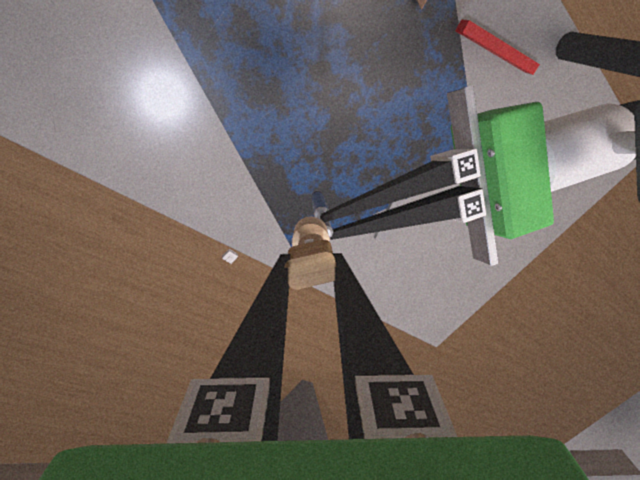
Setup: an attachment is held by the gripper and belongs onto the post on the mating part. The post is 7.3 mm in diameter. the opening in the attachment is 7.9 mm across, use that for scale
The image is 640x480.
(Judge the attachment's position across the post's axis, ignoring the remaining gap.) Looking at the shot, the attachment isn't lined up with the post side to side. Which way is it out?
Left
